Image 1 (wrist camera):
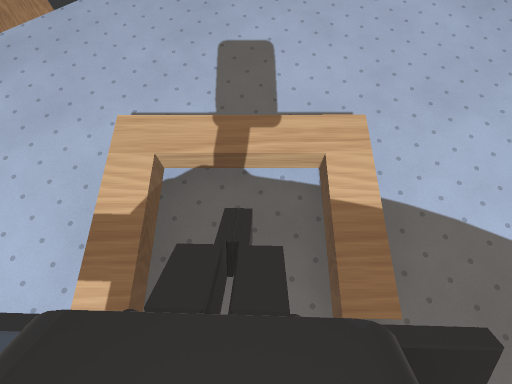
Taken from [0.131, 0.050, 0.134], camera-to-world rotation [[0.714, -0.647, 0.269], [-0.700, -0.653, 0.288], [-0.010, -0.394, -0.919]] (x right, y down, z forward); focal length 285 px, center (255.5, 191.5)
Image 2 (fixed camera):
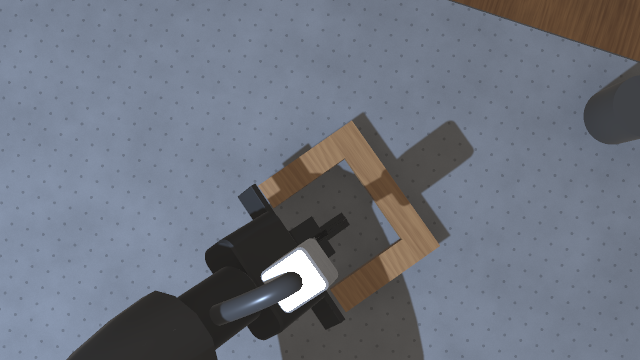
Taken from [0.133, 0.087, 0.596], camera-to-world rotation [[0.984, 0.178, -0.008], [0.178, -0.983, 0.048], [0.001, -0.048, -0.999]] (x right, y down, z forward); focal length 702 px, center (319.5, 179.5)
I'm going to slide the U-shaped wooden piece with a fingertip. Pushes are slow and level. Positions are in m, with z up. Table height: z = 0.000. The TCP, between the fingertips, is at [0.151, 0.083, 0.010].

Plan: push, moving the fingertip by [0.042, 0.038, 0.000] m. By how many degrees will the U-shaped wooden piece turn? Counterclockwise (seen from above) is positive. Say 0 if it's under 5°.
0

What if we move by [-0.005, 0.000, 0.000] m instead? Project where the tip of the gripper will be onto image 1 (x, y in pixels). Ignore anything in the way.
[231, 230]

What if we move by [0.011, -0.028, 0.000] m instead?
[301, 250]
